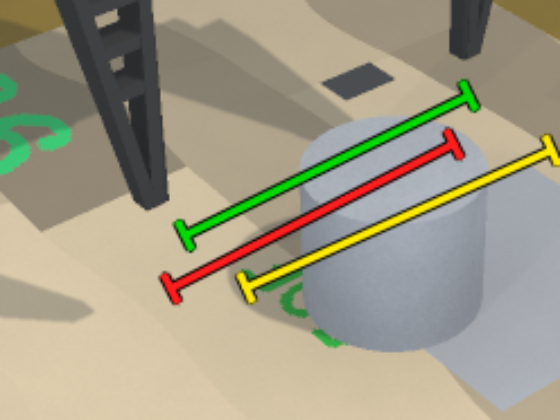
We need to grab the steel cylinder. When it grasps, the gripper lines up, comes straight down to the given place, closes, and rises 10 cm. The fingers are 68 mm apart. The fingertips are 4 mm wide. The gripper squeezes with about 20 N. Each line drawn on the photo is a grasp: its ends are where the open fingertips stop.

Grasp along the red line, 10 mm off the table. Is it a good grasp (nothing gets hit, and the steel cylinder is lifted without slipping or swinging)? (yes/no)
no
